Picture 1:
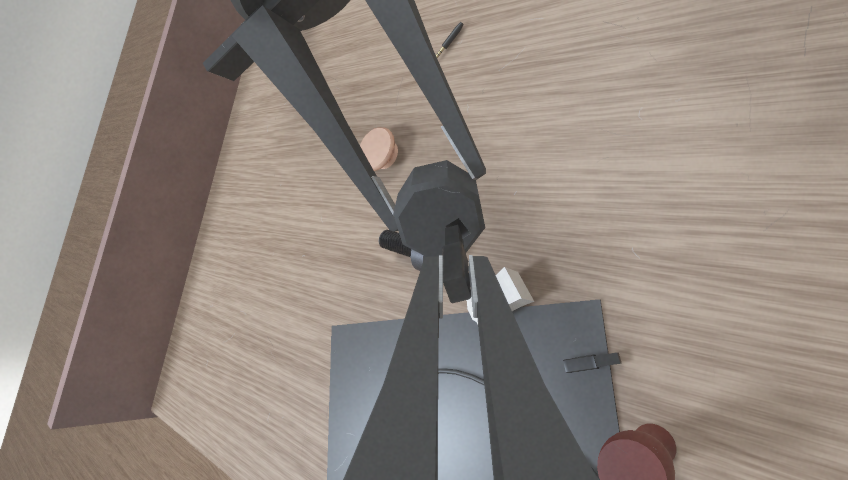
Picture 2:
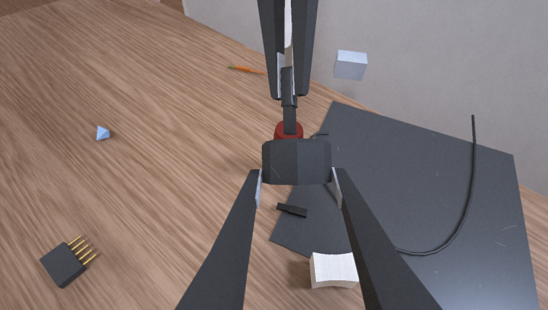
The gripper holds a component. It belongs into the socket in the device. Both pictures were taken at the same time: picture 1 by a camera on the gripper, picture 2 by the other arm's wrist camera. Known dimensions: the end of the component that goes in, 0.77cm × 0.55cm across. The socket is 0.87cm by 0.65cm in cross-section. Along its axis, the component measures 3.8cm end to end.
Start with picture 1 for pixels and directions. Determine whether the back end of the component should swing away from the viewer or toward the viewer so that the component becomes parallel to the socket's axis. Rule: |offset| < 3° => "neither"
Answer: neither

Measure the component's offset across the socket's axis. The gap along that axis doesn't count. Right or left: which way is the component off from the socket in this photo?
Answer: It's off to the left.

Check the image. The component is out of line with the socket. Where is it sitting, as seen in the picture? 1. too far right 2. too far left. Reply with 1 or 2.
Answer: 2

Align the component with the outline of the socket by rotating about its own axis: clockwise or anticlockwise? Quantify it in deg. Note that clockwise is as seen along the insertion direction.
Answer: anticlockwise, 18°

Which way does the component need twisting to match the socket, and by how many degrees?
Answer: Counterclockwise, 18°

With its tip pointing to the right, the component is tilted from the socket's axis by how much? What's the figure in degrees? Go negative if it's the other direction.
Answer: 0

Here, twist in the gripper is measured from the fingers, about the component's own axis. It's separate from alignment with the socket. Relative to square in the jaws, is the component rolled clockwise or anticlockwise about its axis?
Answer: anticlockwise

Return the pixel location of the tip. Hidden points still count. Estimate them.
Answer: (454,234)

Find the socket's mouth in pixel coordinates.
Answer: (458,229)

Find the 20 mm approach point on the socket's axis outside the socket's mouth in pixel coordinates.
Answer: (460,255)

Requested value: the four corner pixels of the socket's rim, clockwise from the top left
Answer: (445,226), (458,218), (470,233), (457,241)

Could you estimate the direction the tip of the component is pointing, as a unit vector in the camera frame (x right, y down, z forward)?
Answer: [0.04, -0.49, 0.87]

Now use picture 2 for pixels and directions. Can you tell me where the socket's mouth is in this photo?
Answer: (288,141)

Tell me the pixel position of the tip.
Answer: (290,134)

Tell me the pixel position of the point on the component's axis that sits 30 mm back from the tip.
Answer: (289,83)

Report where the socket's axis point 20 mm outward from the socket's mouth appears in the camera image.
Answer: (287,108)

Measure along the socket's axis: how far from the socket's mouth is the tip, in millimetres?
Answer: 4 mm

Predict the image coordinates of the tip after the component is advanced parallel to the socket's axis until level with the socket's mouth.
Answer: (290,141)

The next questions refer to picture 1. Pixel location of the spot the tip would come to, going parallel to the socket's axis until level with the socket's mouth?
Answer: (453,229)

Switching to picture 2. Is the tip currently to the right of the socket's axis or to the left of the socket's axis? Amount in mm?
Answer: right, 1 mm

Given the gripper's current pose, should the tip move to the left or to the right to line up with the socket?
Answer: left
